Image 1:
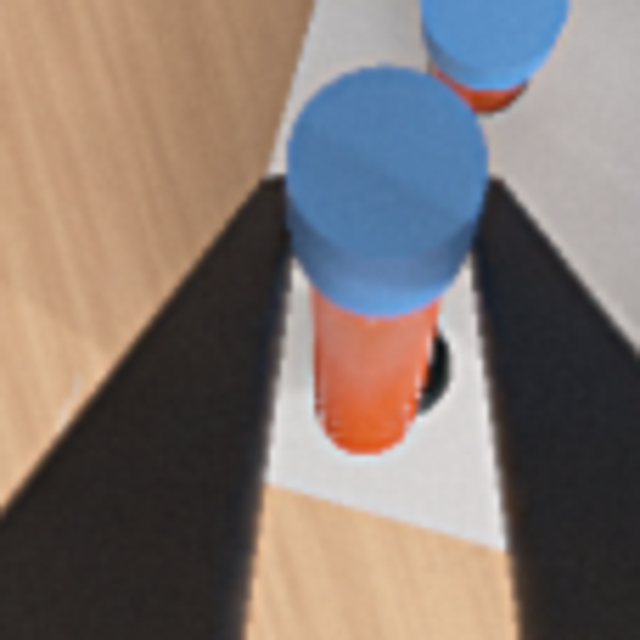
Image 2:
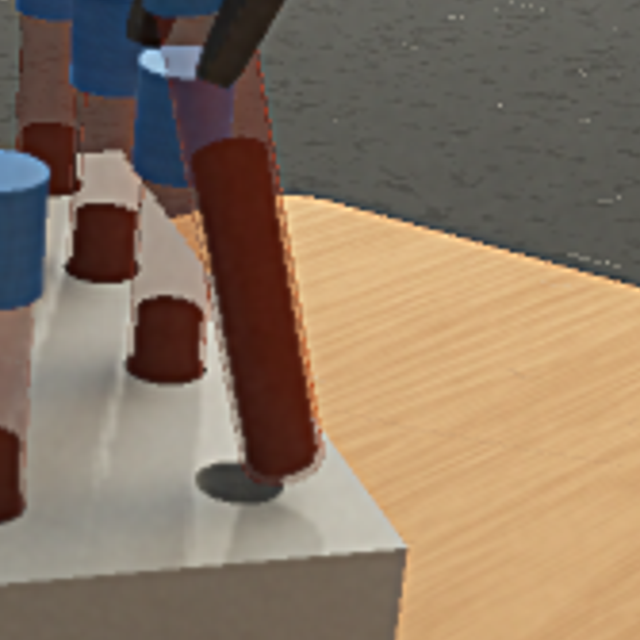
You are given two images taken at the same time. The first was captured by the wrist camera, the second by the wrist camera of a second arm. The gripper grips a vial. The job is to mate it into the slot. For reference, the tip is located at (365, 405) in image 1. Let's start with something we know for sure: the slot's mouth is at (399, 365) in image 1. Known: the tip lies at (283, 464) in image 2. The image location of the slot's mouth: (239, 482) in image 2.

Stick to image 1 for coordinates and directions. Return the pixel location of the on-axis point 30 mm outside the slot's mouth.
(394, 378)
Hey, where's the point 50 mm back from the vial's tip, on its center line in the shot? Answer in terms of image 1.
(377, 274)
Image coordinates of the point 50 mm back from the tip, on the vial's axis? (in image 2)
(217, 92)
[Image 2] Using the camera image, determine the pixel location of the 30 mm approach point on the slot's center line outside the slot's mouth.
(260, 257)
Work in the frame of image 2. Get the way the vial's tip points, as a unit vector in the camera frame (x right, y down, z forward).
[0.18, 0.82, 0.54]
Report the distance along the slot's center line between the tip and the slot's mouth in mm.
3 mm
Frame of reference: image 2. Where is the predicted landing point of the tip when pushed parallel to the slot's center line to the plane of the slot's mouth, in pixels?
(281, 488)
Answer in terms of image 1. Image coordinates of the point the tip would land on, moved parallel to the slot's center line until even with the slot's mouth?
(366, 403)
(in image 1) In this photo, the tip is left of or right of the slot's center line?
Left
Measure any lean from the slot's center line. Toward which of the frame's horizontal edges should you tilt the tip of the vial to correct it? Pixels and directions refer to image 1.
Toward the top edge
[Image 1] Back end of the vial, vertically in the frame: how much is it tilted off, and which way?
14°, up
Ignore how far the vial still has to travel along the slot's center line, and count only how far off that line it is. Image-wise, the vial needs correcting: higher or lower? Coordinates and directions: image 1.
Higher
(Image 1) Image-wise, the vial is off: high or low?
Low
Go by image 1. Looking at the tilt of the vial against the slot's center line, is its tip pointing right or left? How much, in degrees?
Left, 3 degrees
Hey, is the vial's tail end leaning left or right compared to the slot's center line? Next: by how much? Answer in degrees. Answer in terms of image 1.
Right, 3 degrees
